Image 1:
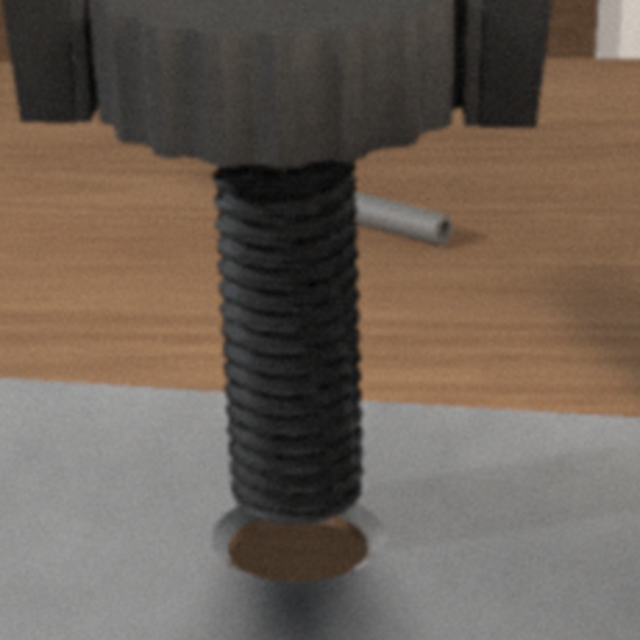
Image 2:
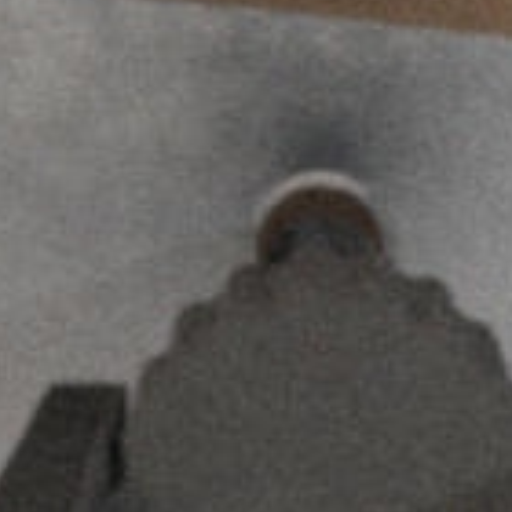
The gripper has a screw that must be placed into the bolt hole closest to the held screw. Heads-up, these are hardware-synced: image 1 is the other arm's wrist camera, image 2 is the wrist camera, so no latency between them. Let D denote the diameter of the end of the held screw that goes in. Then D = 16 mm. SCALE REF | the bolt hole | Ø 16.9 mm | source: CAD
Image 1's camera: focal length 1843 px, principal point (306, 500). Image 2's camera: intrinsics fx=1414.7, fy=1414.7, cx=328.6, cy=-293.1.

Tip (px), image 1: (297, 492)
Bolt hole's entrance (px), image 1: (298, 535)
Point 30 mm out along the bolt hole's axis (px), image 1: (292, 302)
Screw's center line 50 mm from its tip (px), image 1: (280, 82)
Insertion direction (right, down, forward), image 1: [0.02, 0.87, 0.49]
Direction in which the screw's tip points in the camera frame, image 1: [0.03, 0.86, 0.52]
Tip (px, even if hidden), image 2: (320, 276)
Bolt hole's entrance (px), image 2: (320, 251)
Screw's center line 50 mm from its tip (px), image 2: (328, 463)
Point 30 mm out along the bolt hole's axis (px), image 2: (320, 350)
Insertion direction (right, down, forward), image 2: [-0.01, 0.02, 1.00]
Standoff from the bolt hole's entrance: 5.1 mm
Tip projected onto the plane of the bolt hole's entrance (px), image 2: (320, 261)
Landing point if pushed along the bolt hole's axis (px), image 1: (298, 530)
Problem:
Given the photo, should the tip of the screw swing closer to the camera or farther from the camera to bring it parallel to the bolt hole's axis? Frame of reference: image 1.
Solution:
Closer
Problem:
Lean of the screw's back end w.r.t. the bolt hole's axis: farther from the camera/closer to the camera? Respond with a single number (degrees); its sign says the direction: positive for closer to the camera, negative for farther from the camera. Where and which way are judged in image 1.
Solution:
2
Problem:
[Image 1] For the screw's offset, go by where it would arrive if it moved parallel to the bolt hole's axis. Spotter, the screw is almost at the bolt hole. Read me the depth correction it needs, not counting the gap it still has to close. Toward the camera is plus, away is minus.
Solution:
+1.2 mm
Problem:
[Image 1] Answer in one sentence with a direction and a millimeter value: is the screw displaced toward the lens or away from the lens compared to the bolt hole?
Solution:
It is displaced 1.2 mm away from the lens.
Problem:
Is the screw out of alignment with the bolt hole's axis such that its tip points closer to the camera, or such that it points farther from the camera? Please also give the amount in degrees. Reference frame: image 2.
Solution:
Farther, 2°
